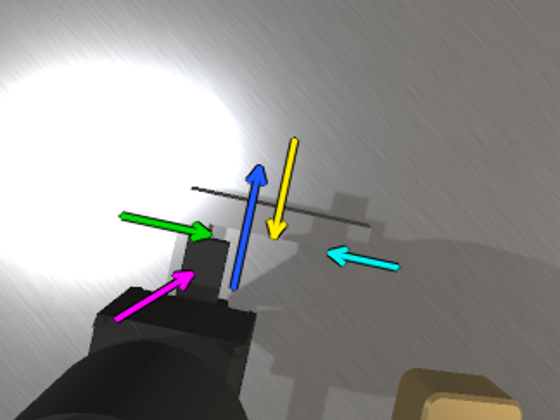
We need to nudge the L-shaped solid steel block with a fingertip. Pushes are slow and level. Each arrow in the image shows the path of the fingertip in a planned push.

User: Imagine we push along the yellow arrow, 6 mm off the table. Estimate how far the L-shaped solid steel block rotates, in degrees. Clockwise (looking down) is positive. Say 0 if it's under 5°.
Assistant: 18
